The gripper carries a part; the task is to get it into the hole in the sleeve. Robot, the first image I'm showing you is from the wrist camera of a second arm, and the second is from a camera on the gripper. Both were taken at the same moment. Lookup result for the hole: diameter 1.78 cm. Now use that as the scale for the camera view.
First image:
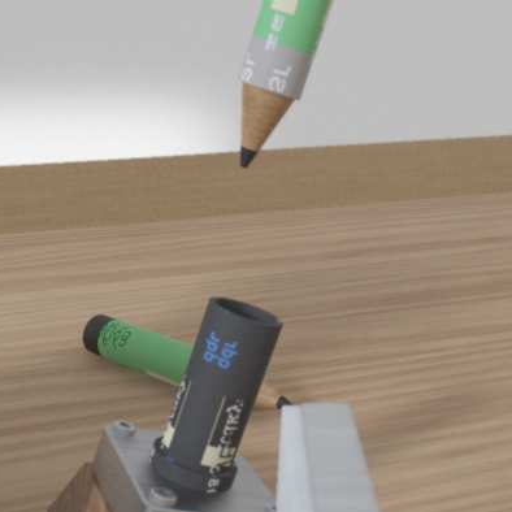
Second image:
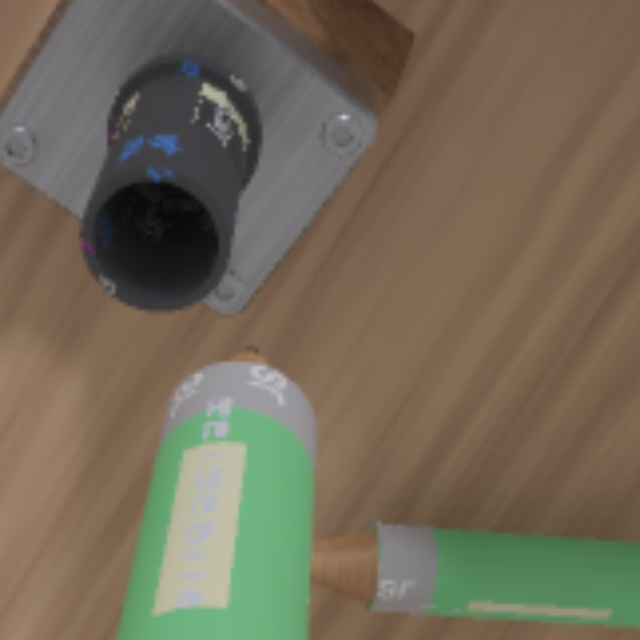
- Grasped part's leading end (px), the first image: (243, 167)
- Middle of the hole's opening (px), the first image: (246, 311)
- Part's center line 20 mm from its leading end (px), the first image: (267, 93)
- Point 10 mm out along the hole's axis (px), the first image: (258, 276)
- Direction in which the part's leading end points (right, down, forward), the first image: [-0.31, 0.91, 0.29]
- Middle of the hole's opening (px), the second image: (155, 242)
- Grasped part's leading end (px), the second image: (250, 352)
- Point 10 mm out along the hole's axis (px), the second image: (148, 269)
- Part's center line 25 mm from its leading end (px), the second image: (238, 449)
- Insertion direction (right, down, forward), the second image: [0.00, -0.57, 0.82]
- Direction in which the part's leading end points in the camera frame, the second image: [0.00, -0.57, 0.82]
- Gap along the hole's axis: 35.4 mm
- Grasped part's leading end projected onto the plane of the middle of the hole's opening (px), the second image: (264, 244)
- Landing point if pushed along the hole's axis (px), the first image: (202, 290)
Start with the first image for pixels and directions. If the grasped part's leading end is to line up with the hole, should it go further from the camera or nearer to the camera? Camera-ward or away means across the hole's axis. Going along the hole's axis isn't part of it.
Nearer
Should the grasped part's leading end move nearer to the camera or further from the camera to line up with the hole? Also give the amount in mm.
7.5 mm nearer
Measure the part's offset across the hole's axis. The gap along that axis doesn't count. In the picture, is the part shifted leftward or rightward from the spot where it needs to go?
It's shifted leftward.
